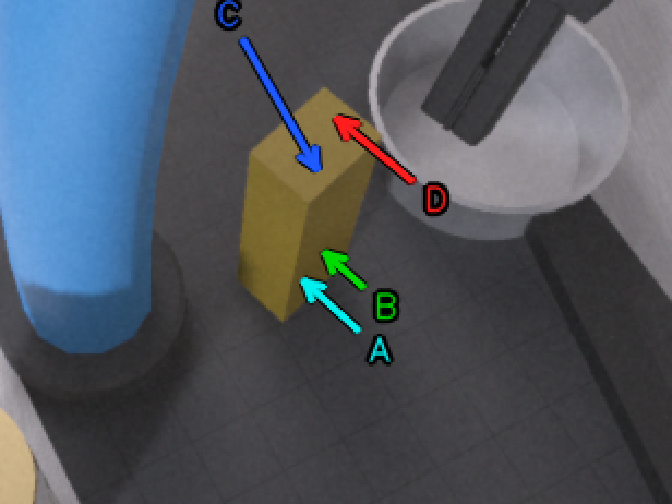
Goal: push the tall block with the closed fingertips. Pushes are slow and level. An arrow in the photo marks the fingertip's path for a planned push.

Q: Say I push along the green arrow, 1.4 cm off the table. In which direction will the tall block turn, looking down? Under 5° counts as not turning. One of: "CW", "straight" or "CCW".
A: CCW
